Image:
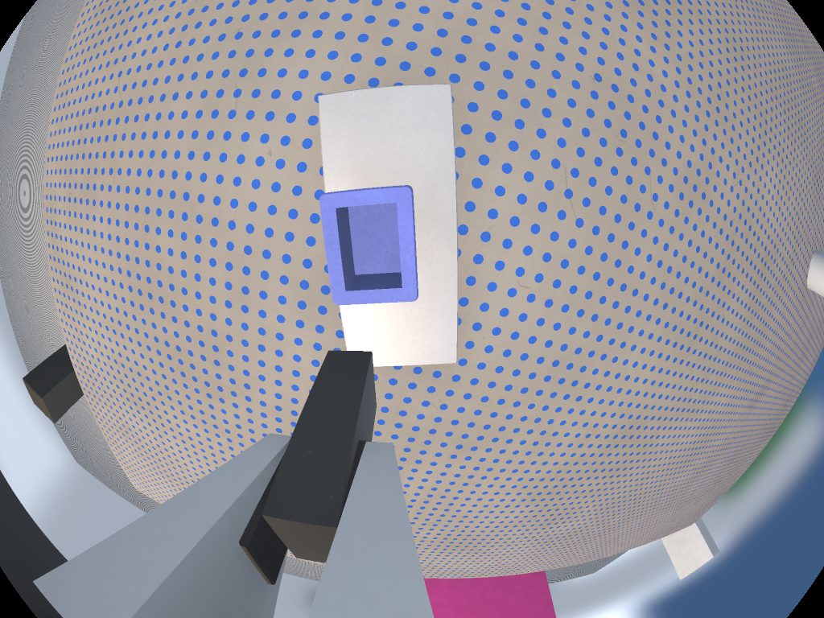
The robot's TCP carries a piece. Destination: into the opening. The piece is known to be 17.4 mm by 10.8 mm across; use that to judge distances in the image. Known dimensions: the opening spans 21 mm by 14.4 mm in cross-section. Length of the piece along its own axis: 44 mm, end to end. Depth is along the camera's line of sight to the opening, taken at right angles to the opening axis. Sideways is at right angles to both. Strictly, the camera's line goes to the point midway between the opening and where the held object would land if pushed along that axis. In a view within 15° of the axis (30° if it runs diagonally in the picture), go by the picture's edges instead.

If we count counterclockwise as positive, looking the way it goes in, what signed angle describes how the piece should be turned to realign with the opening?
3°
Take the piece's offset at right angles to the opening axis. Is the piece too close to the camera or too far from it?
Too far
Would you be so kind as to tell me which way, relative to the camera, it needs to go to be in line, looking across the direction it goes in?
Toward the camera
